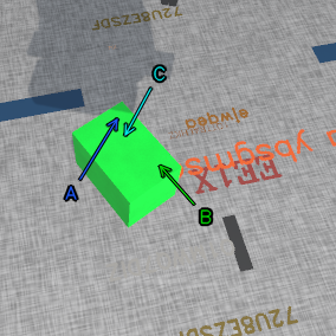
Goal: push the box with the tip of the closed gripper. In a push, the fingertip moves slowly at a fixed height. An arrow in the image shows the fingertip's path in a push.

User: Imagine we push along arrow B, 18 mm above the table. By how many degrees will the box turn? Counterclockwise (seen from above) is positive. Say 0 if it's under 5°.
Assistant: 24
